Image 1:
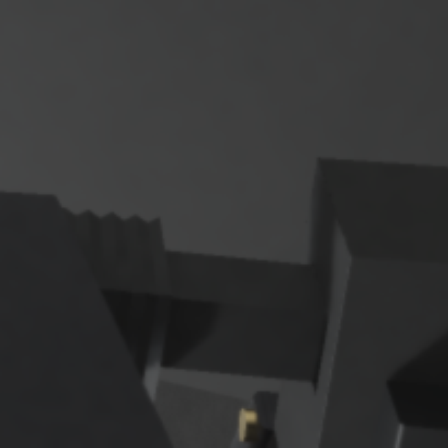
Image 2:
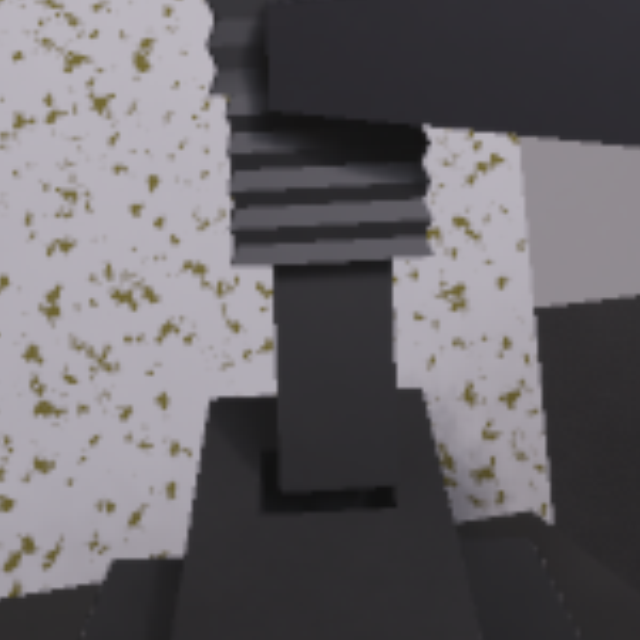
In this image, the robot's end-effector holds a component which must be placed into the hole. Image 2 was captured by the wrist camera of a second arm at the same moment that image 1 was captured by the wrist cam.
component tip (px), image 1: [314, 322]
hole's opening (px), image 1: [313, 327]
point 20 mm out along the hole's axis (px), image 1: [143, 316]
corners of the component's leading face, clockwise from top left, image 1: [313, 268], [328, 314], [314, 379], [301, 331]
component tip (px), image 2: [337, 465]
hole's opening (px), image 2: [325, 477]
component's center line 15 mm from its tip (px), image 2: [330, 279]
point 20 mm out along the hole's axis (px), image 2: [316, 230]
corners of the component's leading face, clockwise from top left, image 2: [282, 445], [386, 439], [397, 486], [283, 493]
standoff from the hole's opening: 0 mm
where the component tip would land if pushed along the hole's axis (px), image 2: [337, 468]
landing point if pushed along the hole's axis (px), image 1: [316, 323]
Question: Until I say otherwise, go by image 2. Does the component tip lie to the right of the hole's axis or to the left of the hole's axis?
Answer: right
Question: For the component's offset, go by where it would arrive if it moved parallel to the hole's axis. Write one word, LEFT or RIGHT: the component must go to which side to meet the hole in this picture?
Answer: LEFT
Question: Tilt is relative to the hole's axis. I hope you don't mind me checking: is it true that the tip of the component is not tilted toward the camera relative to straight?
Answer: No
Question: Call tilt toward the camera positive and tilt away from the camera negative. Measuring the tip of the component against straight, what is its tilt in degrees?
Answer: +2°
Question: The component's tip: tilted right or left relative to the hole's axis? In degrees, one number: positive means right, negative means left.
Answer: 0
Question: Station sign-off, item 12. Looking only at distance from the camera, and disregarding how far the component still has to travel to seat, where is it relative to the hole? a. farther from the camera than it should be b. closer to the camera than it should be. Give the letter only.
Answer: a
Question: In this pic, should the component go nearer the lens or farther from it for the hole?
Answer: Nearer
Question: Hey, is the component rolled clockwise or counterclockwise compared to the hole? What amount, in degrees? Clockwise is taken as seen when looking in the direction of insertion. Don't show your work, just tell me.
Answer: 1 degree counterclockwise
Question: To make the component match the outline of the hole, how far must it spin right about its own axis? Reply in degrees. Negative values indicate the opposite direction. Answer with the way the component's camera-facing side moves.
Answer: -1
